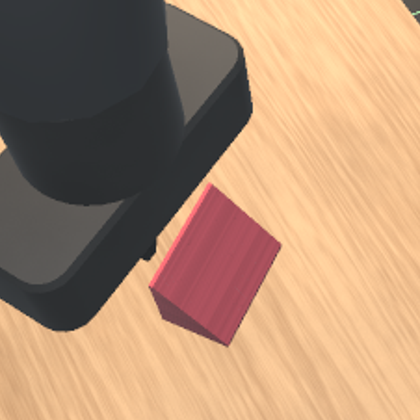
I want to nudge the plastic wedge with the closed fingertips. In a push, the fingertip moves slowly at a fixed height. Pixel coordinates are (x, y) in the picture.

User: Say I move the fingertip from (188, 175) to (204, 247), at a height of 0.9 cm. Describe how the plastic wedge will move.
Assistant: It slides, and turns clockwise by about 10° (seen from above).
